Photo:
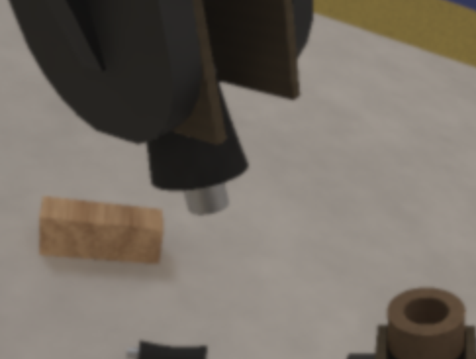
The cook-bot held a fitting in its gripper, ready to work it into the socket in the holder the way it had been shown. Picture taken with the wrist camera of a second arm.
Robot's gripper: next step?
Tilt the fitting's back end 2.4° to the right and 6.2° nearer to the camera, pivoting on its tip. Shift the fitting 28.4 mm to the right and 9.7 mm nearer to the camera. Then guide it straight in.
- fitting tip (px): [209, 207]
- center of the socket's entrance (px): [426, 310]
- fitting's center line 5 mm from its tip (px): [200, 172]
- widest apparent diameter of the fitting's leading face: 42 px
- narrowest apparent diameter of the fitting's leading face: 14 px
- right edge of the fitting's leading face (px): [229, 204]
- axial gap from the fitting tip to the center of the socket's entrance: 14.5 mm
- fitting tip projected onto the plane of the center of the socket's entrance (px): [228, 293]
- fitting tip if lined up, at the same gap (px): [426, 220]
